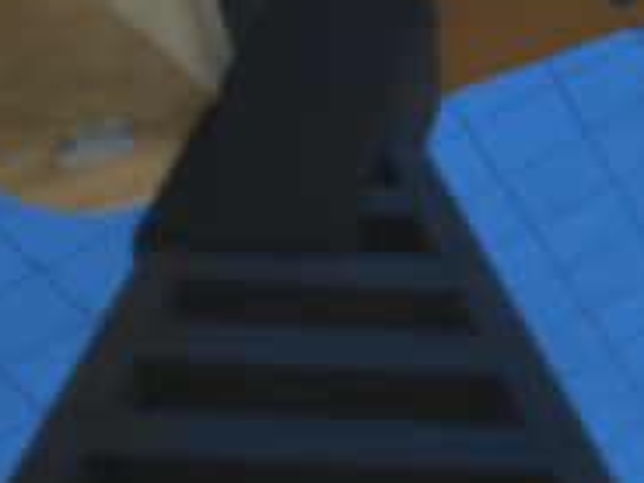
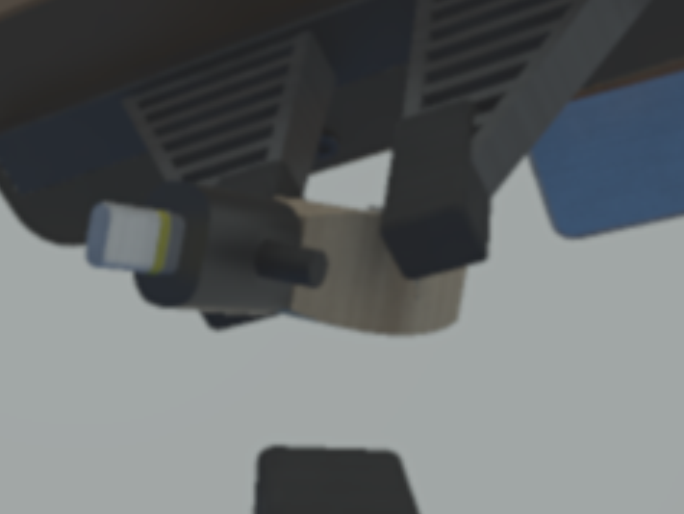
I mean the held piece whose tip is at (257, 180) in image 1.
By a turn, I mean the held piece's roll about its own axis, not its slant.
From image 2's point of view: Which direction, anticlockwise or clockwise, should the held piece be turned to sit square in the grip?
Anticlockwise
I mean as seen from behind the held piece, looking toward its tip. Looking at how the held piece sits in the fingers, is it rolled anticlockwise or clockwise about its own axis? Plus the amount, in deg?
25° anticlockwise
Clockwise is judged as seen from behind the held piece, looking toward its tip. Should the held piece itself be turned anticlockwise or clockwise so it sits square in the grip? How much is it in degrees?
25° clockwise
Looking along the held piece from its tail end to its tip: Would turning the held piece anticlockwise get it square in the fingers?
No
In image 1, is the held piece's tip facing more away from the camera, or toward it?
Away
